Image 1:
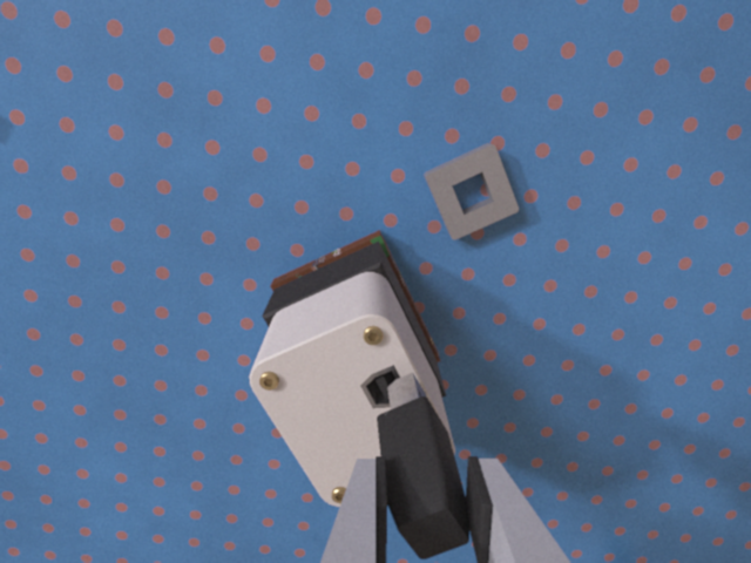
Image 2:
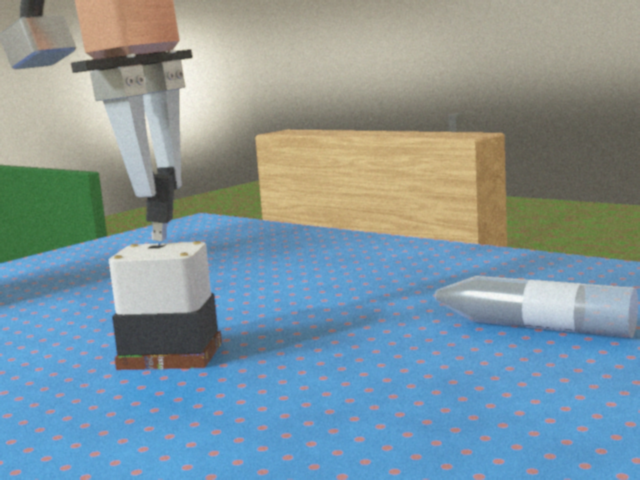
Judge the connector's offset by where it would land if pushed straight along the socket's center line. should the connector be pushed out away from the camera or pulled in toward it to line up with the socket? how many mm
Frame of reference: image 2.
pulled in toward the camera, 5 mm
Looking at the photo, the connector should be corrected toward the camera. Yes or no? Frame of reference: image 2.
Yes
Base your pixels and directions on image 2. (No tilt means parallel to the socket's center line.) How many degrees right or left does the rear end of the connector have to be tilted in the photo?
9° left.
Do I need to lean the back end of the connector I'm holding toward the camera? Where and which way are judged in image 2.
No.
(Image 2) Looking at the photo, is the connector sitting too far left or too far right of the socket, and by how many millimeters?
Too far right, 2 mm
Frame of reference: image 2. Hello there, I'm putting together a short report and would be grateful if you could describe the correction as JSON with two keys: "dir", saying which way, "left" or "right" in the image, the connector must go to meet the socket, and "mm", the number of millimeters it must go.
{"dir": "left", "mm": 2}
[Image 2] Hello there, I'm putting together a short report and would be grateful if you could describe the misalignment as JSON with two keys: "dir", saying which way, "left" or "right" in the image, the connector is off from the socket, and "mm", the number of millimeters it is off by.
{"dir": "right", "mm": 2}
